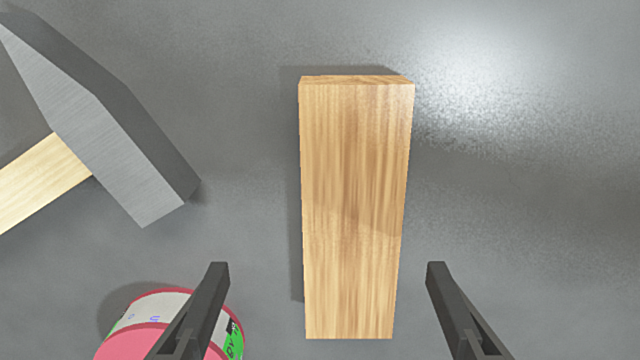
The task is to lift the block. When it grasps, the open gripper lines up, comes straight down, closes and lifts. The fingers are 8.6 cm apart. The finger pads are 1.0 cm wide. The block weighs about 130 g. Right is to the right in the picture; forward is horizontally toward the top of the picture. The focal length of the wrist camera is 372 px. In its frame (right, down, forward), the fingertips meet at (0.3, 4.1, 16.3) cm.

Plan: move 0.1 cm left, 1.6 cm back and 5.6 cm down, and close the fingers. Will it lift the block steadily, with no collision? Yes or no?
Yes

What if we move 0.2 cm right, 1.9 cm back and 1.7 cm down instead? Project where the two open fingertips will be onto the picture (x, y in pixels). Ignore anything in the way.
(244, 282) and (416, 282)

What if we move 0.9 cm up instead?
(224, 287) and (431, 286)

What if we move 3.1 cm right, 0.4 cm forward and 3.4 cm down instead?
(304, 226) and (471, 225)

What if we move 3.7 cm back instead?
(237, 336) and (416, 336)

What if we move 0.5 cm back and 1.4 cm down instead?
(237, 262) and (417, 262)

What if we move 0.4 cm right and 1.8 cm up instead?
(229, 300) and (447, 300)

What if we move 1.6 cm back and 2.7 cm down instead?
(244, 265) and (409, 264)
